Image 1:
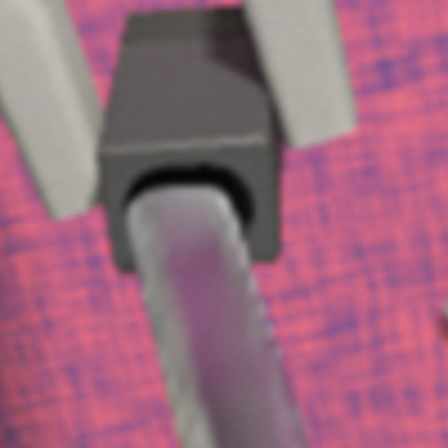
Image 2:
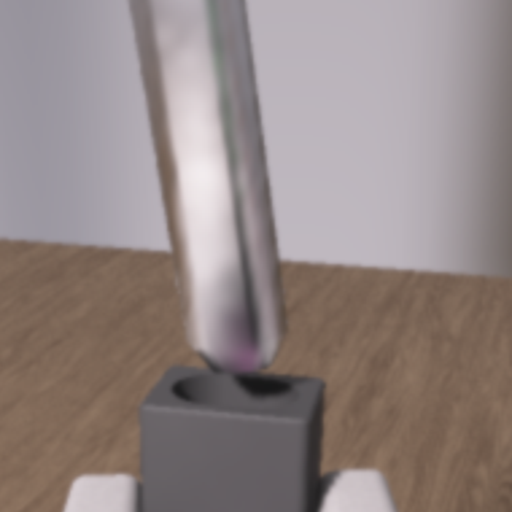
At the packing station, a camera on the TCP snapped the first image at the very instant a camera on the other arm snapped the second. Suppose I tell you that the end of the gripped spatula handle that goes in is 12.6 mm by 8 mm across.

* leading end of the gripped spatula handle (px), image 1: [175, 207]
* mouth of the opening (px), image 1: [189, 209]
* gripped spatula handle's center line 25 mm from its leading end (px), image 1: [202, 299]
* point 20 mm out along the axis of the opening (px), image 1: [181, 281]
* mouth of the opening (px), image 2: [235, 390]
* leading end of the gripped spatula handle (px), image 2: [242, 366]
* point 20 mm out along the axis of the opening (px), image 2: [238, 228]
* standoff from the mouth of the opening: 3.9 mm
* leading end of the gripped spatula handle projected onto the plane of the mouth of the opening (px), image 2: [241, 397]
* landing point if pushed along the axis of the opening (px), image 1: [177, 194]

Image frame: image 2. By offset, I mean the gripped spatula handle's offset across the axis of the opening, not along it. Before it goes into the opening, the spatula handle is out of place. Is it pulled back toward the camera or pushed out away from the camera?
Pulled back

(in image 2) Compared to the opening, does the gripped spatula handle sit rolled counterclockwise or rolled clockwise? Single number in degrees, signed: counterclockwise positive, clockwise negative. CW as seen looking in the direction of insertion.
-2.7

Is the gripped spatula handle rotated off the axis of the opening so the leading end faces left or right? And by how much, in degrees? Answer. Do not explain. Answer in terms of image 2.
9.5° right

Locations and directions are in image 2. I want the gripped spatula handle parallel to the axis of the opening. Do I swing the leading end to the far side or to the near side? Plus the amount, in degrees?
2.6° to the far side
